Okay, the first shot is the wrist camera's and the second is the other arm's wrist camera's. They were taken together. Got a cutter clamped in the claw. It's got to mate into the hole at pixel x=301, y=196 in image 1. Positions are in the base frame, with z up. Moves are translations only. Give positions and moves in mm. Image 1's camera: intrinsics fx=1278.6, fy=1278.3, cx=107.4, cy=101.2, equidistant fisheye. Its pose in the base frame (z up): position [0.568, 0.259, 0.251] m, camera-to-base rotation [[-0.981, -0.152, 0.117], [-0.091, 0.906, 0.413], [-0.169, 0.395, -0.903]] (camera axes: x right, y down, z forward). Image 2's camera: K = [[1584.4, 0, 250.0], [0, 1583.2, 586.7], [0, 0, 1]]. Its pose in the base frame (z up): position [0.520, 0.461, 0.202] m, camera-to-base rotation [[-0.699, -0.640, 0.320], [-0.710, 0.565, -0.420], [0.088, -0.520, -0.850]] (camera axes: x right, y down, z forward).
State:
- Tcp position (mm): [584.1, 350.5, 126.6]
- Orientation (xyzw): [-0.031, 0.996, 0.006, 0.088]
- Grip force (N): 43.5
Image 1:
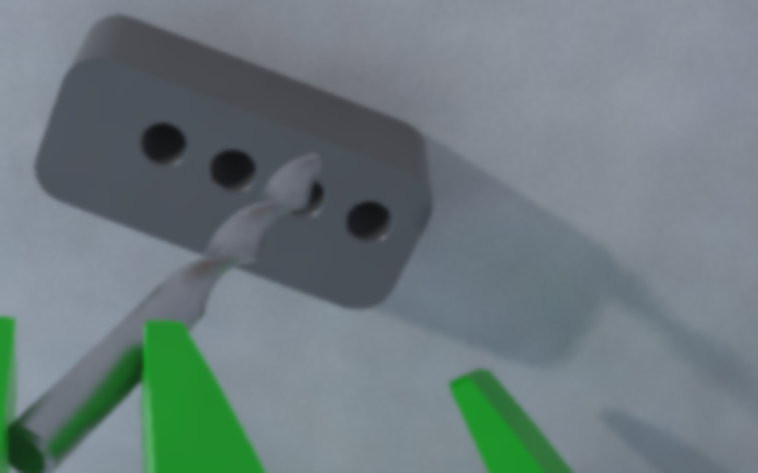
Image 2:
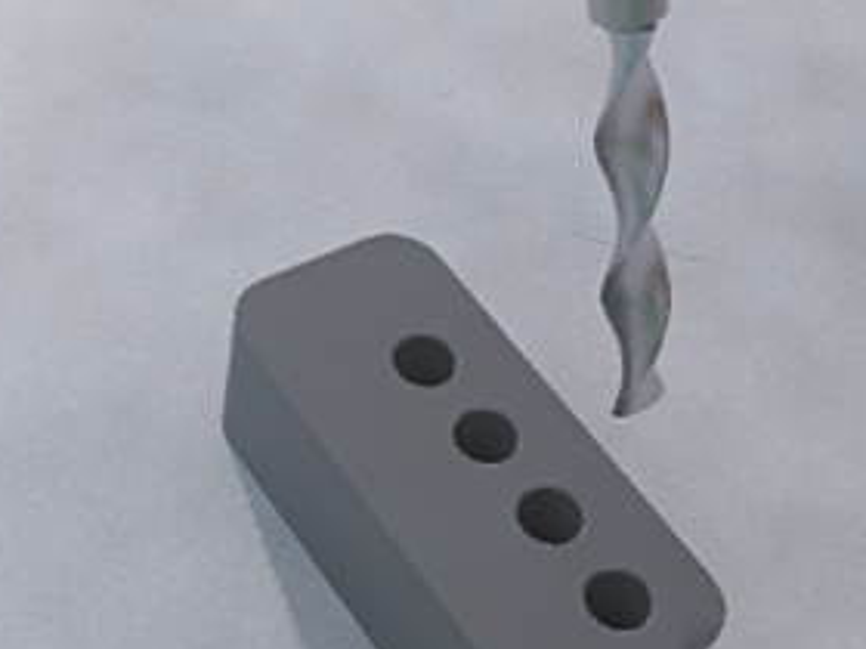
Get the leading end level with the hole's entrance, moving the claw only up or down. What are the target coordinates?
[584.1, 350.5, 115.1]

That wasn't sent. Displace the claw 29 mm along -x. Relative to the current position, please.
[-29.0, 0.0, 0.0]
